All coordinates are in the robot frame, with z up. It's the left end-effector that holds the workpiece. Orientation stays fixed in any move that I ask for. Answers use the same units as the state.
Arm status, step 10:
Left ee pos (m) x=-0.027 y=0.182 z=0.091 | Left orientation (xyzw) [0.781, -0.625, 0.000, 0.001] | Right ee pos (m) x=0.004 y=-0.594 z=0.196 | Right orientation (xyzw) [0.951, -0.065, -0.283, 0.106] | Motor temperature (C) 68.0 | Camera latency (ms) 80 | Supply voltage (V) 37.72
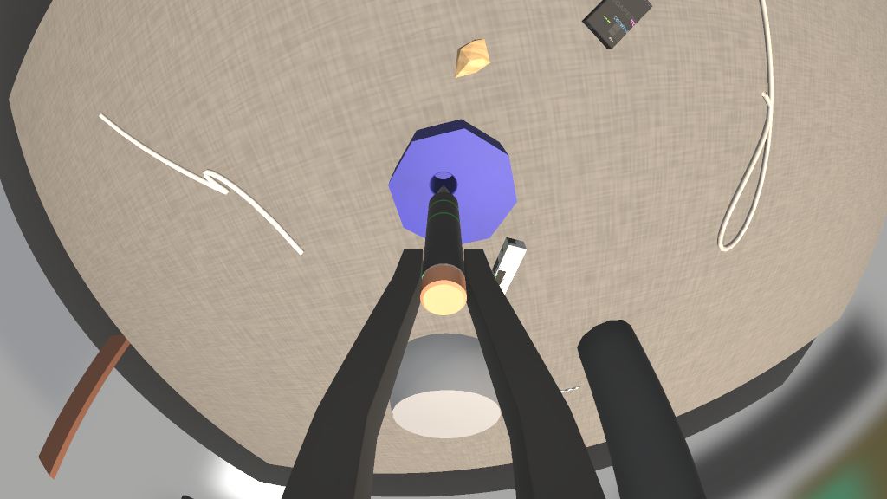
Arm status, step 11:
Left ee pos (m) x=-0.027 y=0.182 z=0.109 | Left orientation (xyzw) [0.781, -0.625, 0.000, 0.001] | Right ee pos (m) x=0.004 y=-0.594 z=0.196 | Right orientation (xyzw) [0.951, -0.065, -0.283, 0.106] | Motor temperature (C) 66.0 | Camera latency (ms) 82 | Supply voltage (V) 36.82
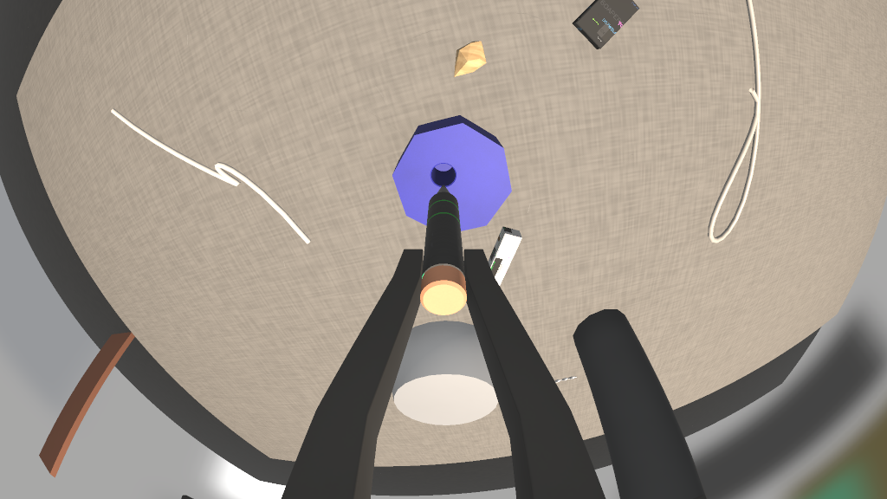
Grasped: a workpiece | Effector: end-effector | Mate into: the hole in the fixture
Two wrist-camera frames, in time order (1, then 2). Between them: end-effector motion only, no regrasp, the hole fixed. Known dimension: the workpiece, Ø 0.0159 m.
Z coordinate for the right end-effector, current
0.196 m
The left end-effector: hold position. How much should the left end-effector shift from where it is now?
x=0.000 y=0.000 z=0.000
